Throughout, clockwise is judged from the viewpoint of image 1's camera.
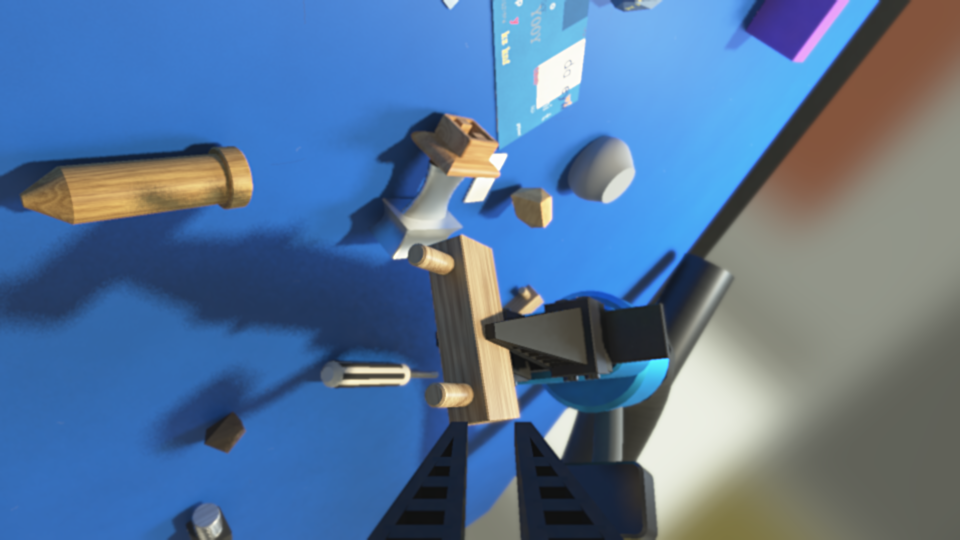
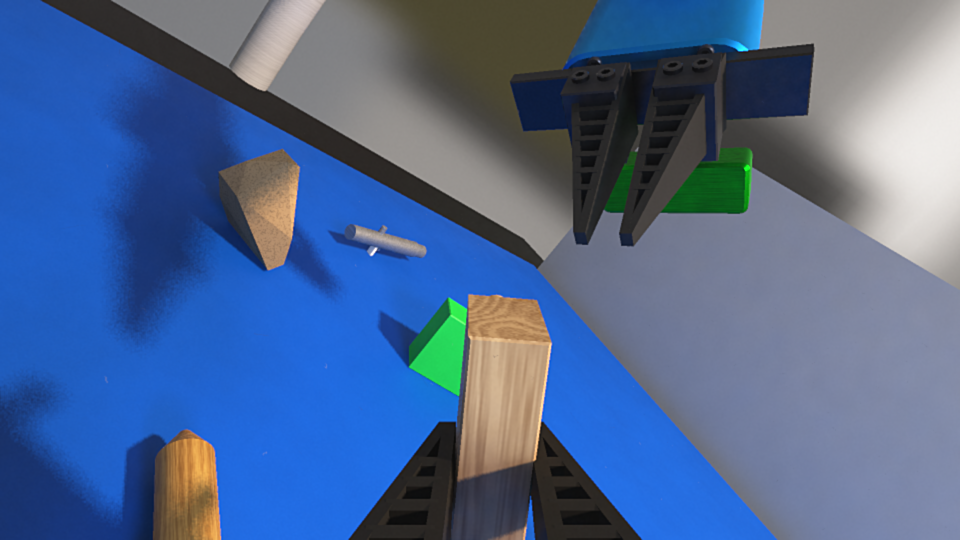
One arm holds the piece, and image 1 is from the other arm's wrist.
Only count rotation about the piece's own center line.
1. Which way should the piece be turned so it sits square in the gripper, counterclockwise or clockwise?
Clockwise
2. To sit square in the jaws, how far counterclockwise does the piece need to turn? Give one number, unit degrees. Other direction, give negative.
-5
